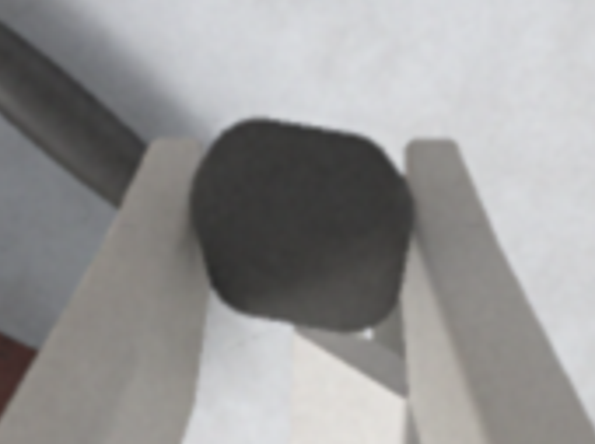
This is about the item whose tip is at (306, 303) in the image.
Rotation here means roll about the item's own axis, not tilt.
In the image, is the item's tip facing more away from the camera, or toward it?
away
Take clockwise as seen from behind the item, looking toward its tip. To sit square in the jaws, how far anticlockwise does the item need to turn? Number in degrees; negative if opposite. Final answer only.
+10.3
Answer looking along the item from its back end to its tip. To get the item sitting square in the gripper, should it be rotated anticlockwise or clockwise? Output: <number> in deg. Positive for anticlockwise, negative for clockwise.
+10.3
